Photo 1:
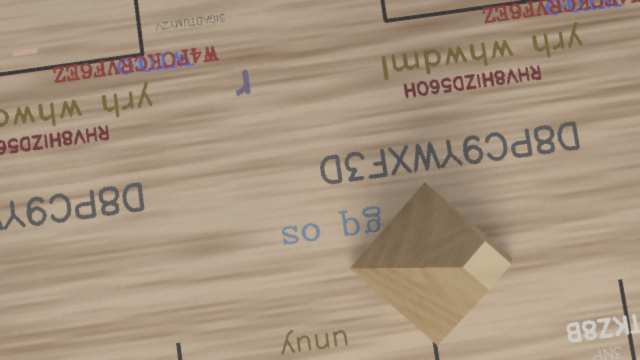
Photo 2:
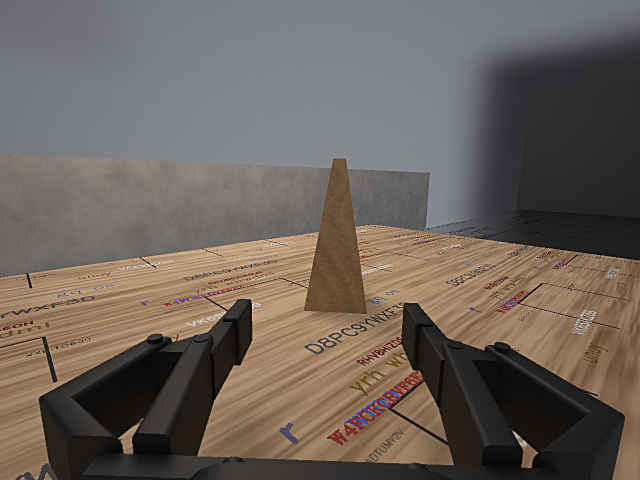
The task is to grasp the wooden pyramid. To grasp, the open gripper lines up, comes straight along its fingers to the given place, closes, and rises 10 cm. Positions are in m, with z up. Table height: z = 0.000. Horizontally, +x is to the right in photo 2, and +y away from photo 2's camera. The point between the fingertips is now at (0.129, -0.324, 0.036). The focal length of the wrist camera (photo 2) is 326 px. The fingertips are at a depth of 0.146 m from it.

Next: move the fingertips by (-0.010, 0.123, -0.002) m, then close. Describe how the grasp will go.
A finger hits the wooden pyramid on the way in.

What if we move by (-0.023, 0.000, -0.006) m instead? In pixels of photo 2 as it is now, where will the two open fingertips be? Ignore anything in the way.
(200, 331) and (348, 335)

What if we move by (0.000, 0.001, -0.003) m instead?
(253, 325) and (400, 328)

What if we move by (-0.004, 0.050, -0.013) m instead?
(263, 304) and (374, 306)

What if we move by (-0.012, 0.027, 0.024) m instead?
(239, 254) and (369, 257)

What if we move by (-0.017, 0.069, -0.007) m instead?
(247, 284) and (349, 287)

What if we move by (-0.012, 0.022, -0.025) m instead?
(240, 346) and (366, 349)

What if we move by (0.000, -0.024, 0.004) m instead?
(239, 337) and (418, 342)
